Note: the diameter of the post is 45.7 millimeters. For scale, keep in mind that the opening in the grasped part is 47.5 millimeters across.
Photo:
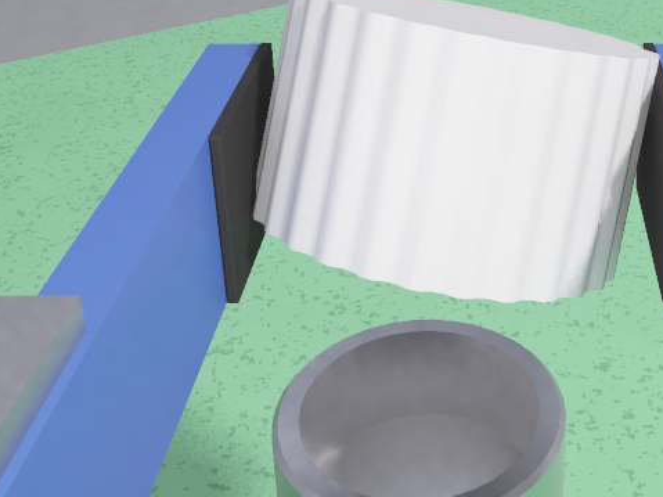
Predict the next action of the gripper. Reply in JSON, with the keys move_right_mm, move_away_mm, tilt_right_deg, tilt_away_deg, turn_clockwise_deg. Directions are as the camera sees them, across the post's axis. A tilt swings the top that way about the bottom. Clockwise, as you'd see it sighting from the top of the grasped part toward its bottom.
{"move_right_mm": -3.0, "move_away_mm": 3.5, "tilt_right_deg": -12, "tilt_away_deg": -15, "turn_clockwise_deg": 0}

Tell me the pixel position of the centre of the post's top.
x=420, y=407

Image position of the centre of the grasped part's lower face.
x=435, y=230

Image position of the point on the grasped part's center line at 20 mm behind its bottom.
x=462, y=93

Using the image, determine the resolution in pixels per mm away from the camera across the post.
4.5

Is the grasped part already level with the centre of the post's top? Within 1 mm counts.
No

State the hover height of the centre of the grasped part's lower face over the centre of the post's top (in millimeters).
34

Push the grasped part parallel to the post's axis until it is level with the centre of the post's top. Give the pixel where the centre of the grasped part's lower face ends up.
x=439, y=421

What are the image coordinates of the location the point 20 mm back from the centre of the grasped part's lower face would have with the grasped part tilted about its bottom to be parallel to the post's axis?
x=432, y=102

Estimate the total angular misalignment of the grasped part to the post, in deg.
20
